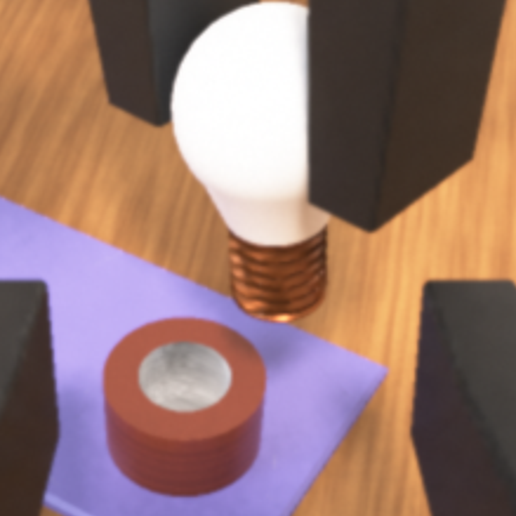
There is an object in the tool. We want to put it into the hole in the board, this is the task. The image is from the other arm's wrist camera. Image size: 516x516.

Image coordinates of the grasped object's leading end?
[279, 293]
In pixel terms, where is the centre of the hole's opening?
[184, 375]
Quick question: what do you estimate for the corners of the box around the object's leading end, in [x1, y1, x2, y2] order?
[232, 264, 326, 324]
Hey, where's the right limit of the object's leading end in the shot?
[326, 292]
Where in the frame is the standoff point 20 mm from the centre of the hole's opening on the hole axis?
[186, 271]
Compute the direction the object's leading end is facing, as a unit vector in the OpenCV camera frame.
[0.05, 0.71, 0.70]
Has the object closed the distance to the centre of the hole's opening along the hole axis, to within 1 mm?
no
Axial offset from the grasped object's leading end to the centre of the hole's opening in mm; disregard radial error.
22 mm
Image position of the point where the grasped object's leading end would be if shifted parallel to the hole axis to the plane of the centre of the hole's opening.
[268, 408]
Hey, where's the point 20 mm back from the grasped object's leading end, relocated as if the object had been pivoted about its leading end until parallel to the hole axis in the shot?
[291, 163]
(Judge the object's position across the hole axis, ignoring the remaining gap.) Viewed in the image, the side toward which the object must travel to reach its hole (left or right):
Left
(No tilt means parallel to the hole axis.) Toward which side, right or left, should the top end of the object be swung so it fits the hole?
right
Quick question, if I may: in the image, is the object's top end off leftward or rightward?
It is off 5° leftward.
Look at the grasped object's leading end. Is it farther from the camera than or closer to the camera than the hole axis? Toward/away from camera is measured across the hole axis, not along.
closer
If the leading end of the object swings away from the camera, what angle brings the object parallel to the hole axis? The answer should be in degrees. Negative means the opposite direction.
5
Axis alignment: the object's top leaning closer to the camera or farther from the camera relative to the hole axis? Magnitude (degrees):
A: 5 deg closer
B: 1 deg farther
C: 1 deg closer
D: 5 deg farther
D
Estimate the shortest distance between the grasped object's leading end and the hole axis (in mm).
13
